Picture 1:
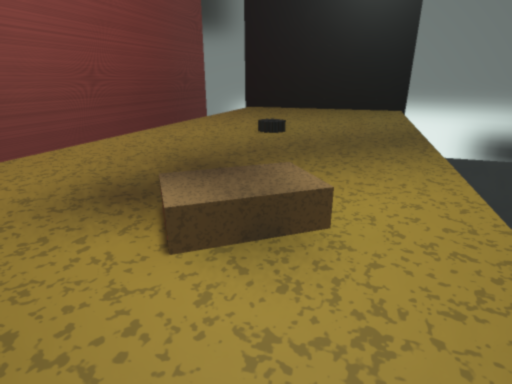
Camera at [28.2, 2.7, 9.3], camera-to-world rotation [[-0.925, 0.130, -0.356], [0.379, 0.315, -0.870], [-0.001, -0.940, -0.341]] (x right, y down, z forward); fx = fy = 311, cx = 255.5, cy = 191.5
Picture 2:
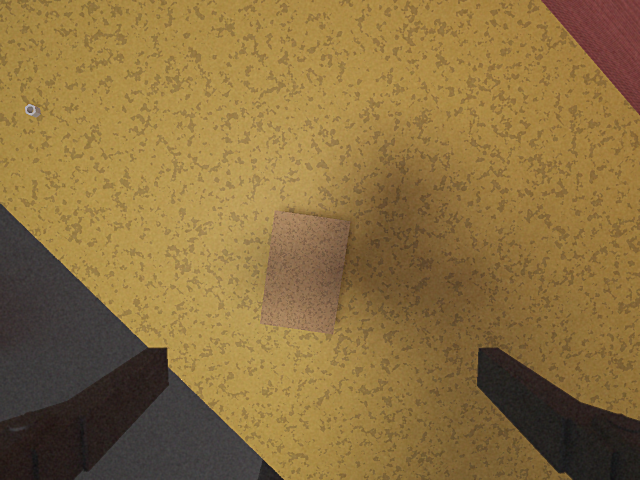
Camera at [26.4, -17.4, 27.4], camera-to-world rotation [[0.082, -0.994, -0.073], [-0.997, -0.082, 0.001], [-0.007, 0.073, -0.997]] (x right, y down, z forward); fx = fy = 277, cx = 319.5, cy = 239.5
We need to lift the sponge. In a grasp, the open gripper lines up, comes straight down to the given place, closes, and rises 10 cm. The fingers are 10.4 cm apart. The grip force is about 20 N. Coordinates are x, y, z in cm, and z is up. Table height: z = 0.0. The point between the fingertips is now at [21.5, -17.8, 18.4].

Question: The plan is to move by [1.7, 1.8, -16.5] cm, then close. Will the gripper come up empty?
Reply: No.

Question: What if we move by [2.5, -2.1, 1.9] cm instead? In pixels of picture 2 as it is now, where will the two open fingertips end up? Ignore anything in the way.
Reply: [211, 320] and [609, 320]

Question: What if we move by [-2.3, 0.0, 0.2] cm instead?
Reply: [162, 433] and [471, 434]

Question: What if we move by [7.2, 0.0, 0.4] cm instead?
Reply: [171, 146] and [512, 145]

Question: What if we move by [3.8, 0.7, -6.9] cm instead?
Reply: [225, 238] and [406, 237]

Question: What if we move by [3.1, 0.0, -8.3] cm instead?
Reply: [243, 248] and [409, 248]

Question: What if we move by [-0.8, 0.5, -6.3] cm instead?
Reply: [221, 320] and [405, 320]

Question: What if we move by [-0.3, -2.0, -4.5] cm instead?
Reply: [256, 328] and [464, 328]

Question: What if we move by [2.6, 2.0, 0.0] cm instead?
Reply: [111, 285] and [426, 284]
